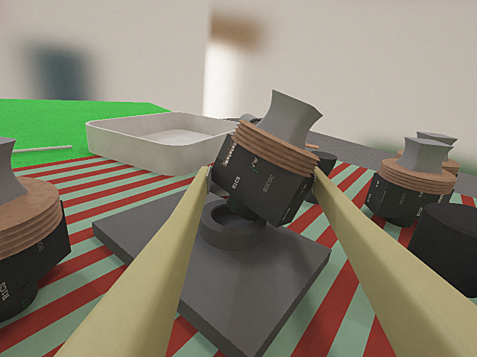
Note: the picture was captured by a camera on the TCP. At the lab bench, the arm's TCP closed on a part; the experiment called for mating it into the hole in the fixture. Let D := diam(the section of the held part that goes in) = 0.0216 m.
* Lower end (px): [242, 210]
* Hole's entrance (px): [233, 214]
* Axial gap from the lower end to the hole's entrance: 3.7 mm
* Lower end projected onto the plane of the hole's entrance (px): [242, 216]
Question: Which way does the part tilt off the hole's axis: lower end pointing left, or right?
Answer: Left
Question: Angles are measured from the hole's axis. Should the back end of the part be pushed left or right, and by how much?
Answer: Left, 19.0°
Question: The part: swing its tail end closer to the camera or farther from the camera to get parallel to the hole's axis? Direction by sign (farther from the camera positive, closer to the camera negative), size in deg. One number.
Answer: -7.3
